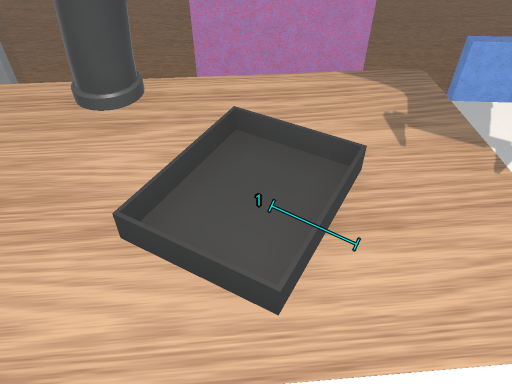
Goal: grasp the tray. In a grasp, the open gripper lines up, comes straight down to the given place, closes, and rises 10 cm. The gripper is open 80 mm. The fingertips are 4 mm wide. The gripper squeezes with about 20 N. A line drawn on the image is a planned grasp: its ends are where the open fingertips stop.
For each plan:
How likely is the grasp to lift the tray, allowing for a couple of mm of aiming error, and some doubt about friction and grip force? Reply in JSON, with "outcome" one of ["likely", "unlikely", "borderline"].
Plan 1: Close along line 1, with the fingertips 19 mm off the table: {"outcome": "likely"}
